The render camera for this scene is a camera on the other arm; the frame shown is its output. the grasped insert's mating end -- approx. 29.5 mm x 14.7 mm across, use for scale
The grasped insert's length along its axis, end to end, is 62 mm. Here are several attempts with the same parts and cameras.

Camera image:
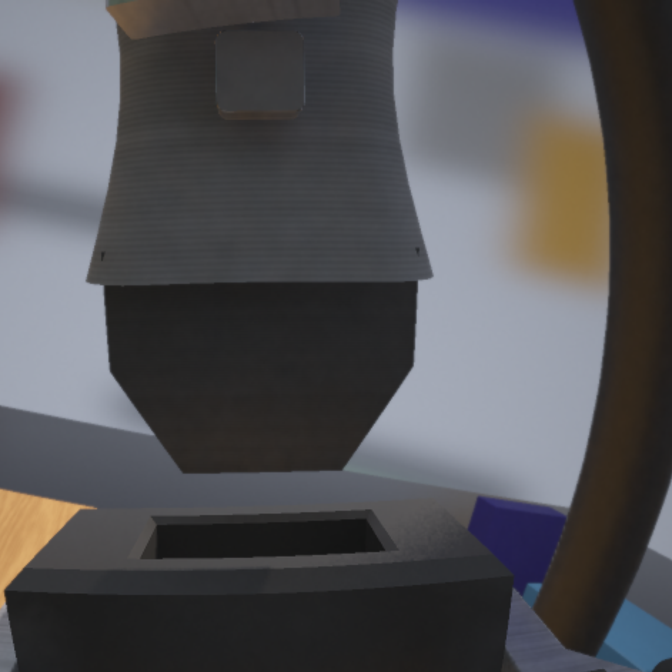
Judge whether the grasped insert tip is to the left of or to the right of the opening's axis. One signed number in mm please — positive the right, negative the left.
0.2

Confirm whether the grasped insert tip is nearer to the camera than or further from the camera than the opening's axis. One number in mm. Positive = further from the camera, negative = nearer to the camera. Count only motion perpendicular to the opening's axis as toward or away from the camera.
-6.5

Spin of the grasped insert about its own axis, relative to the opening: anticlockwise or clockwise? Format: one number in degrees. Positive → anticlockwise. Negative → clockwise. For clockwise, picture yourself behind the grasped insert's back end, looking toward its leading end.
0

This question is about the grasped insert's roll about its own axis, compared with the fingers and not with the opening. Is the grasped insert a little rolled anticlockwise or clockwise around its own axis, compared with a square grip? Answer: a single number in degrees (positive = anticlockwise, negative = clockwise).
11

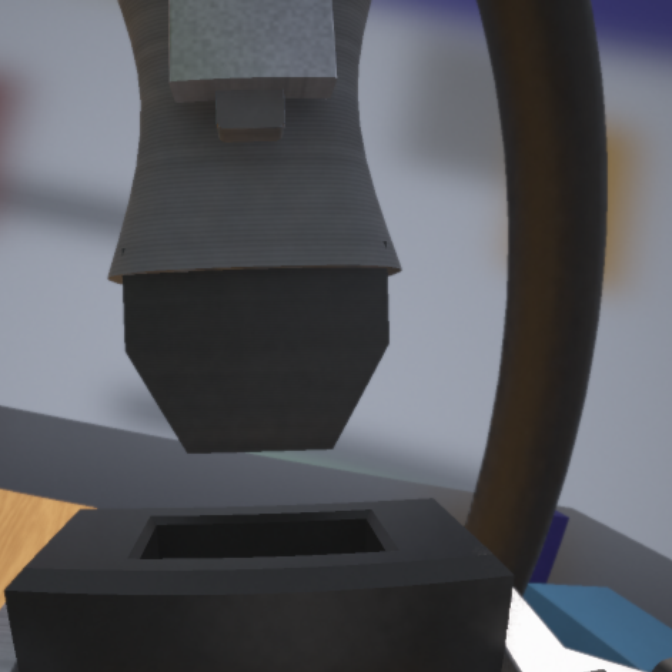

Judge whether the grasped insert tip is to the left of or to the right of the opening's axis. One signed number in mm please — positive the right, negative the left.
0.0

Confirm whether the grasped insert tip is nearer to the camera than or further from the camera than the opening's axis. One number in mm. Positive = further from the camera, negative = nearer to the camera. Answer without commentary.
0.0

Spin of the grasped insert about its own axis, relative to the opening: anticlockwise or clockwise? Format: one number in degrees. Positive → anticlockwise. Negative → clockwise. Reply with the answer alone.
0

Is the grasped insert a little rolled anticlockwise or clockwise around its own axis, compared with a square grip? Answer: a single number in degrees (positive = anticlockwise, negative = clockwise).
0

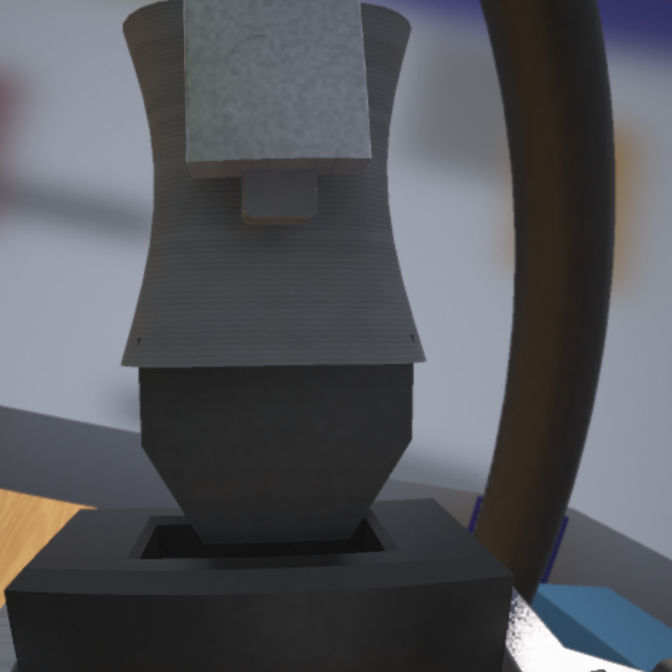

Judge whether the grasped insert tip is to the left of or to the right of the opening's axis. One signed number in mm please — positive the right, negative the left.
1.6

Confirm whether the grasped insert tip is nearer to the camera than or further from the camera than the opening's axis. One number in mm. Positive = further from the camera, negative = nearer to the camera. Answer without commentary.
-2.6

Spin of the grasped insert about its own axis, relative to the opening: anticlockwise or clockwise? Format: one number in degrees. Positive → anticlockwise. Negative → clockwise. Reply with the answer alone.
2

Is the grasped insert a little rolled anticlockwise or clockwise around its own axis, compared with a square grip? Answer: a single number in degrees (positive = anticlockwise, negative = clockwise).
2

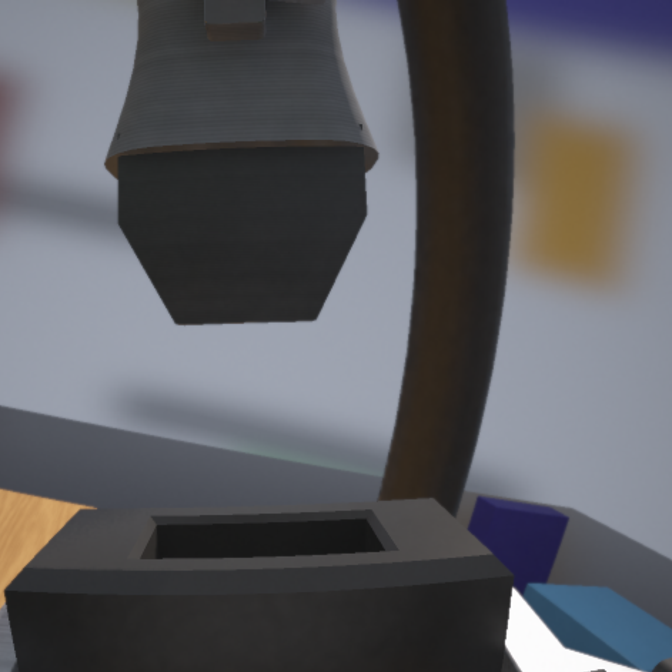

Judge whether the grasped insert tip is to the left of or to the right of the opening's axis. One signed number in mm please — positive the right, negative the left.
-1.2

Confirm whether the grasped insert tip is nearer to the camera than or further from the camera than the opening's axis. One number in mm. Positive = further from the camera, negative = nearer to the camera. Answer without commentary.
3.8

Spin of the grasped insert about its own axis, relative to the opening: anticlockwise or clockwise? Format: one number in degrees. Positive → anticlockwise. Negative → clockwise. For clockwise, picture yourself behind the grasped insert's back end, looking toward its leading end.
-1

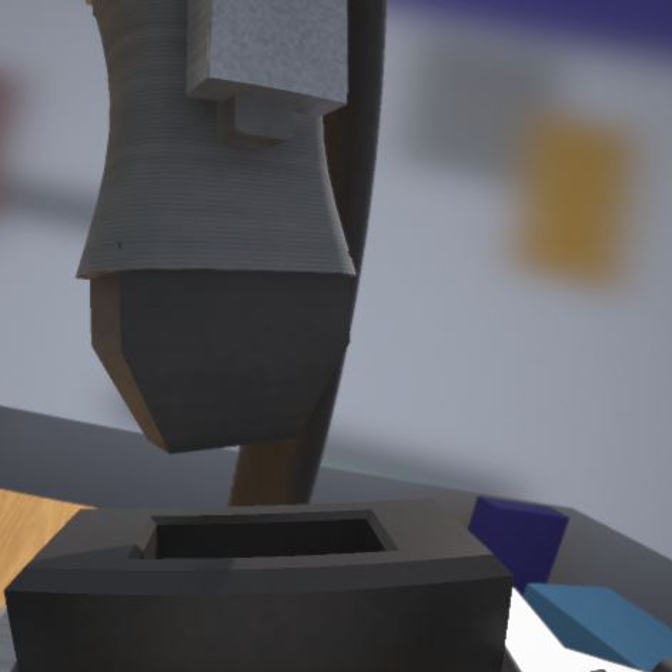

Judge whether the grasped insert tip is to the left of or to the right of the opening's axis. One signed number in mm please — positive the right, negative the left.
-4.8

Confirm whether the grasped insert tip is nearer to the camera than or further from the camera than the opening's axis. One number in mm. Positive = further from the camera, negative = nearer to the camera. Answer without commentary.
2.5

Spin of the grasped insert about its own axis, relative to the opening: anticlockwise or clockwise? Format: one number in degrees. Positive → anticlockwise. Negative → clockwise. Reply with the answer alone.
27

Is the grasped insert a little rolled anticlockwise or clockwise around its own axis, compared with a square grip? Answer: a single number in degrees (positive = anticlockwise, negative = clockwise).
0

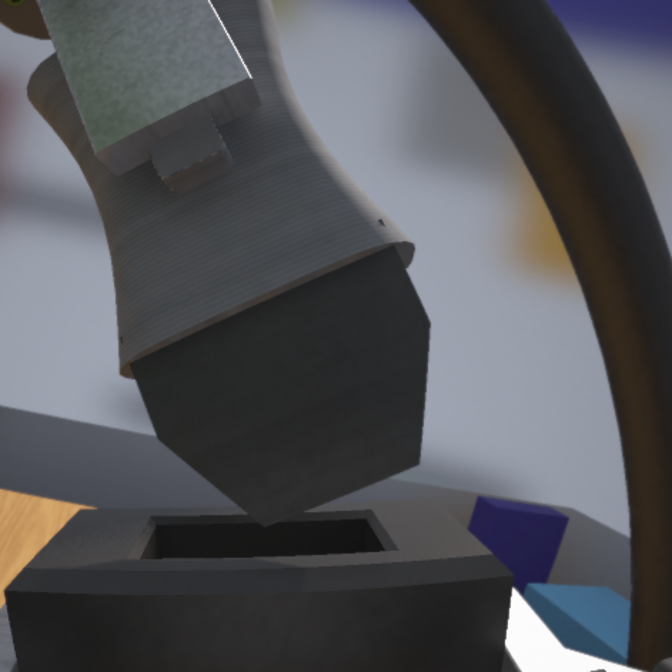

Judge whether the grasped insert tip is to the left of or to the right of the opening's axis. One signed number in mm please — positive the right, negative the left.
9.6

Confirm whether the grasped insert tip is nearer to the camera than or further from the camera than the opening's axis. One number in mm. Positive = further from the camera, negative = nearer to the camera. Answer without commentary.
-10.1

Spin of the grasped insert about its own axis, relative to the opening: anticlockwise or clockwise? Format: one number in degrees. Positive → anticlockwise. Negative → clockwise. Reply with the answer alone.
-9

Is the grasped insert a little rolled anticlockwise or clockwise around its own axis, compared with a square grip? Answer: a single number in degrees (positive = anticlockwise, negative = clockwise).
0
